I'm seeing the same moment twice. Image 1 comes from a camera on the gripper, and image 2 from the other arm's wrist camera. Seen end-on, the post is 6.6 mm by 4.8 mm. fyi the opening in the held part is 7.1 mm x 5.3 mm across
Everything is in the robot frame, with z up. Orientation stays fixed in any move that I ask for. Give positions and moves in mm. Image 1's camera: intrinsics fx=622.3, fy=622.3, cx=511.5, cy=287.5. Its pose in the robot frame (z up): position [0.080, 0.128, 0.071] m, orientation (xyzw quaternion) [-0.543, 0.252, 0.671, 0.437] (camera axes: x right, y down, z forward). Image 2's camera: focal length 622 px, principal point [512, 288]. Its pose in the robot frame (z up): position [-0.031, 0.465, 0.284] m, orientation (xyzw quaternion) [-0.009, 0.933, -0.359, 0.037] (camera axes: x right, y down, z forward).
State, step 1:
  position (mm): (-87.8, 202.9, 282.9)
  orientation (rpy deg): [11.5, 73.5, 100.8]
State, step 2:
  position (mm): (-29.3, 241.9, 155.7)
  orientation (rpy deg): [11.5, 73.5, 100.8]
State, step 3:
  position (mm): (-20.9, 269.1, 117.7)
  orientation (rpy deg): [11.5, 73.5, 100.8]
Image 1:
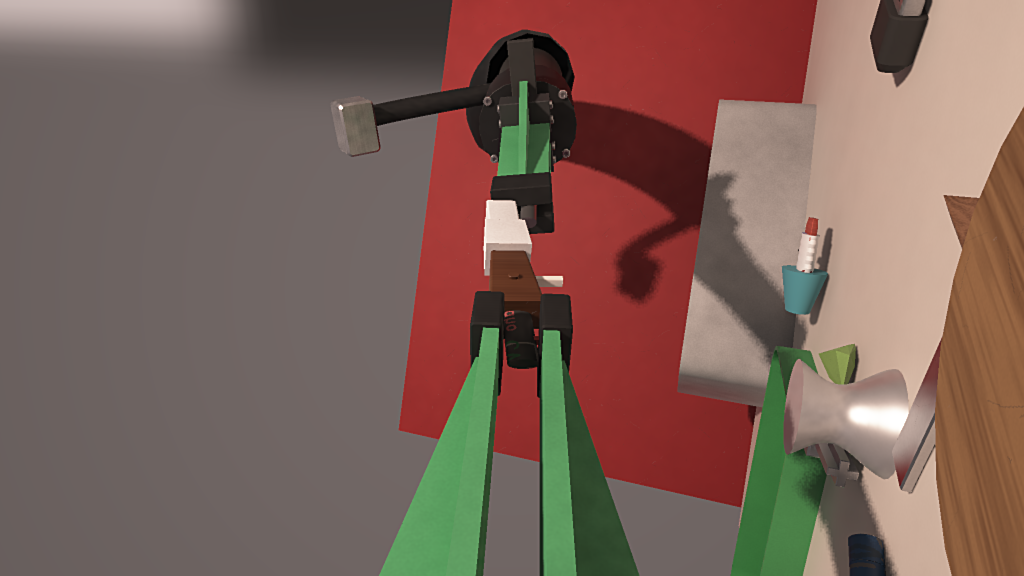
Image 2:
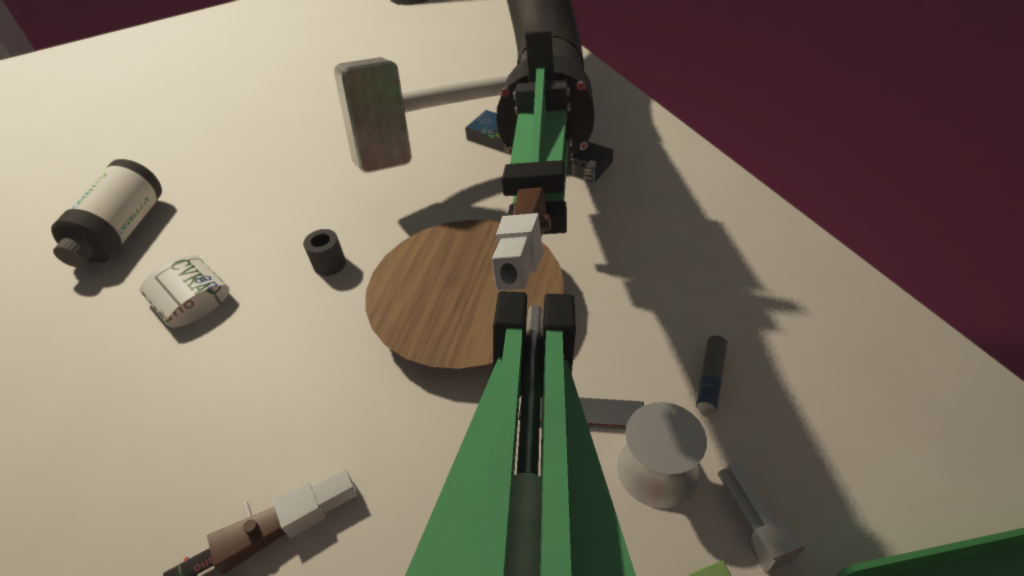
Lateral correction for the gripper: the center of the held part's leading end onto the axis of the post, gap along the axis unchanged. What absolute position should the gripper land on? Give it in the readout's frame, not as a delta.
(-28.9, 272.0, 107.8)

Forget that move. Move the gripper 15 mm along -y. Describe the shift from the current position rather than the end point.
(0.0, -15.0, 0.0)

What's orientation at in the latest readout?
[11.5, 73.5, 100.8]
